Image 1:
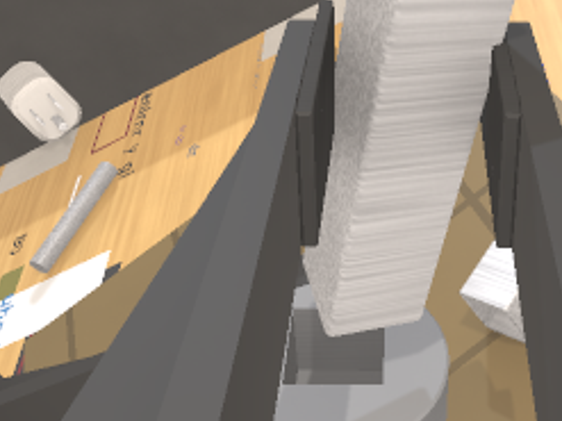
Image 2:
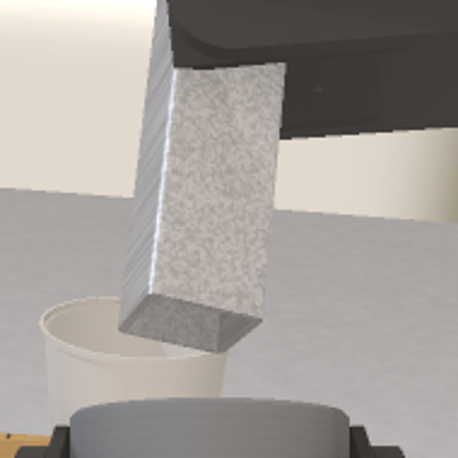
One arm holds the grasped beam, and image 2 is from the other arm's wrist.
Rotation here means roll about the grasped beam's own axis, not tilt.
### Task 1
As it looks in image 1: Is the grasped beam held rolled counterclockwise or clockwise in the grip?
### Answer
counterclockwise
